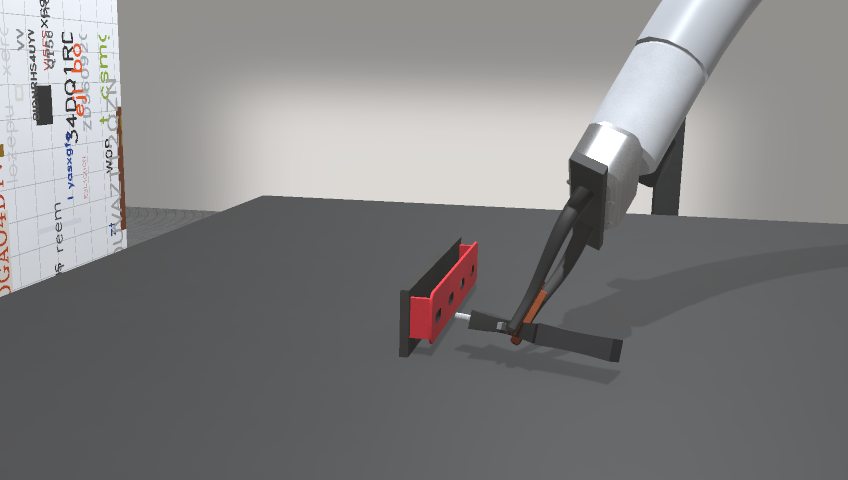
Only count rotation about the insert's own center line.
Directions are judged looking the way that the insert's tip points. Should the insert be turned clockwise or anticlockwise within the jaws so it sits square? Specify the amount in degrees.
13° clockwise

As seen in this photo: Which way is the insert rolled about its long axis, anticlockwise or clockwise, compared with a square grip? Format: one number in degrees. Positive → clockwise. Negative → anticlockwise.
-13
